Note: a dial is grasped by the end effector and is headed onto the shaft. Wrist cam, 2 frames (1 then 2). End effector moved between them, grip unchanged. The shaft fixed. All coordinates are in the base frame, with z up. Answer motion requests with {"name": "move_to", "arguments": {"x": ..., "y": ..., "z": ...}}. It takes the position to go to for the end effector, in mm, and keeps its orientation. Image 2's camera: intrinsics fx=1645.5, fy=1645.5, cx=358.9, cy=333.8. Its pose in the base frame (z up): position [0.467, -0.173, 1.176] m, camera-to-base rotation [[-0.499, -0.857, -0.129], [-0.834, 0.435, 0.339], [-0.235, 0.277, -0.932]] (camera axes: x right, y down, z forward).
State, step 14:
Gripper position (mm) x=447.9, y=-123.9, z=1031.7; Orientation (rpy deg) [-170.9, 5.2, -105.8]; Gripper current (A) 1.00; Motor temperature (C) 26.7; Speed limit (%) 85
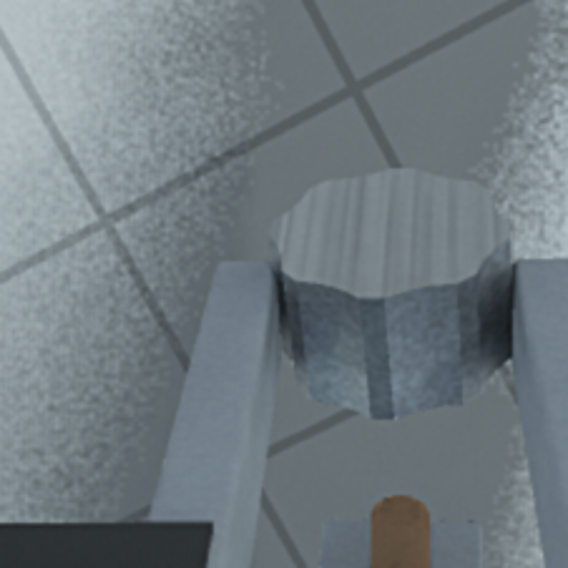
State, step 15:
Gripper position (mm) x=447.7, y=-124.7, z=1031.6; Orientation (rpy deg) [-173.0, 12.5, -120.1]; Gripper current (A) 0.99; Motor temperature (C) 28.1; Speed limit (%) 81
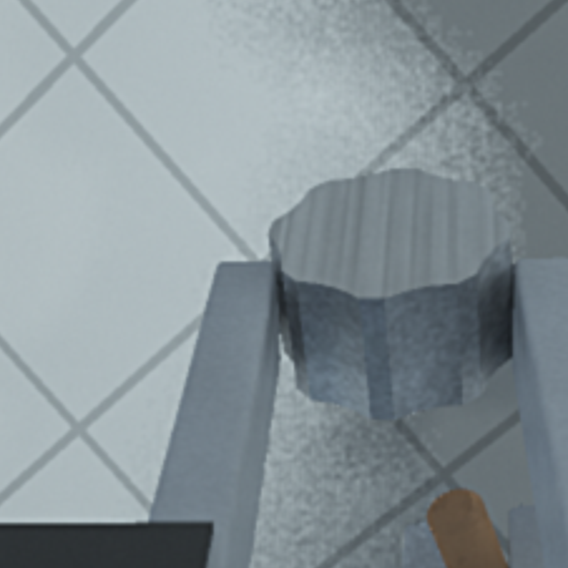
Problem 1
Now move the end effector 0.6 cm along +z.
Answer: {"name": "move_to", "arguments": {"x": 447.7, "y": -124.7, "z": 1037.6}}
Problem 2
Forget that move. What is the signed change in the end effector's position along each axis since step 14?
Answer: x=-0.2, y=-0.8, z=-0.1
